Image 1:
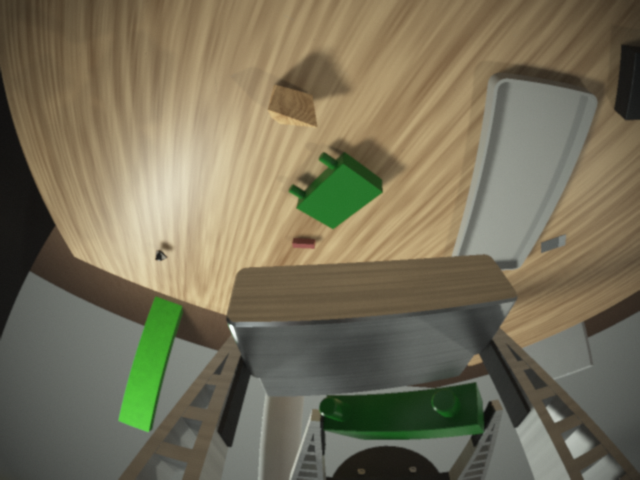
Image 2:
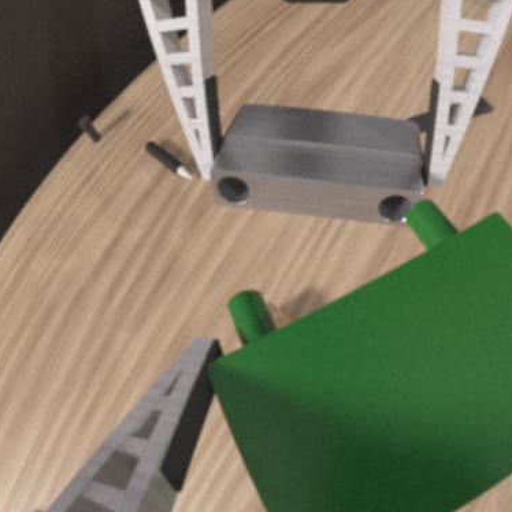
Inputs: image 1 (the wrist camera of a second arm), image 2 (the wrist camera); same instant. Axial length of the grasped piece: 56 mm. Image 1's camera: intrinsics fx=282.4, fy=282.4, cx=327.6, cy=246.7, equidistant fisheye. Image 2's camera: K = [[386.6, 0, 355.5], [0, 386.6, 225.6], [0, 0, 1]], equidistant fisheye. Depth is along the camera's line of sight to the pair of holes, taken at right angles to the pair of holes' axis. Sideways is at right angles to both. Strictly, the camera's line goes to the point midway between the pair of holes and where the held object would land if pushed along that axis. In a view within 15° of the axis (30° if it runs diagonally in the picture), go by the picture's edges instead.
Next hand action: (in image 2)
Tilt the grasped piece's tail end 31° to the left, pivoting on its leading end. Turn it 15° clockwise, as seen from its tail end. Shift the grasped piece 6.8 mm to the left and 4.0 mm further from the camera. Then guide it straight in.

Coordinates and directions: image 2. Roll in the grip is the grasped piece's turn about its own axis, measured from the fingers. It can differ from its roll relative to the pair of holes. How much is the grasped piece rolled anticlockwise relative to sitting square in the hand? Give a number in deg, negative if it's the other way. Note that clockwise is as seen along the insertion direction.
5

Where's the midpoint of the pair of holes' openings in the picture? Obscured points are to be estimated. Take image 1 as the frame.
[365, 371]

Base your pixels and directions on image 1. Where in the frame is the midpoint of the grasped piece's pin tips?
[380, 405]

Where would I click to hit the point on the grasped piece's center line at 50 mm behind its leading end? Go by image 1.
[417, 422]

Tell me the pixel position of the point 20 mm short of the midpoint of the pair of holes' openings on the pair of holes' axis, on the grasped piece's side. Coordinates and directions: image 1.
[359, 397]

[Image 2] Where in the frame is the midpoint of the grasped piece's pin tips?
[333, 253]

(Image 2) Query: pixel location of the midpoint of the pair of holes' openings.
[313, 199]

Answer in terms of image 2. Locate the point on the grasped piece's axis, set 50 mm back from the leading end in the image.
[463, 458]

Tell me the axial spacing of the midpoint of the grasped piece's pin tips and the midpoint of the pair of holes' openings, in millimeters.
21.4 mm

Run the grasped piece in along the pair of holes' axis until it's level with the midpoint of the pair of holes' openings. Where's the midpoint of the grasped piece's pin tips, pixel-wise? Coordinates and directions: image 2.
[340, 192]

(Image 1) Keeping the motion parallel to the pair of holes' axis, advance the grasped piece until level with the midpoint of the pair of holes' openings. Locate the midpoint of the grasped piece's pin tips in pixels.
[391, 379]
